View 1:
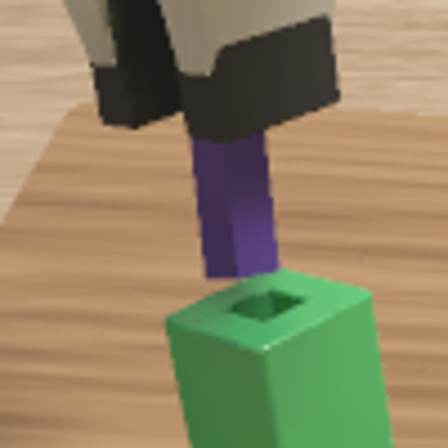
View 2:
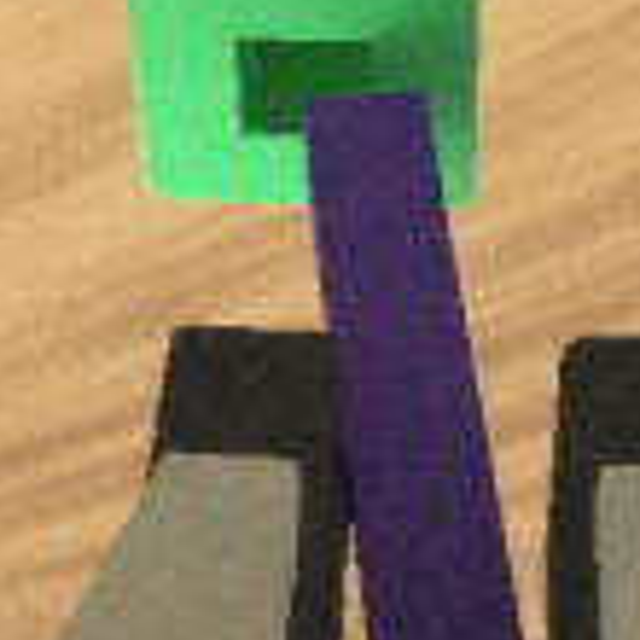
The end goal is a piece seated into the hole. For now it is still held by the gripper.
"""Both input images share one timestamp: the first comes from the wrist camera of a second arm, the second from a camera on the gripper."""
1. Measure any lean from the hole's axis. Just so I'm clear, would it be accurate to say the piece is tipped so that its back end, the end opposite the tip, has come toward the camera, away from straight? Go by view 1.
No
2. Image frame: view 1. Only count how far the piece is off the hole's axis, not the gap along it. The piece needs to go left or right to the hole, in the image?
Right
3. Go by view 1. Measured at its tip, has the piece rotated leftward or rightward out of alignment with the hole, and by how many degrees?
Leftward, 3°
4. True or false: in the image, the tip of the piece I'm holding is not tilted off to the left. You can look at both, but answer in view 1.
False
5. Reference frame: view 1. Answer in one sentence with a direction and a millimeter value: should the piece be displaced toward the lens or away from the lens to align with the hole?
It should be displaced 3 mm toward the lens.
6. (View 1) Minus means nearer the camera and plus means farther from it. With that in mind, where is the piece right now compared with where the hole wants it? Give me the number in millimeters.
+3 mm
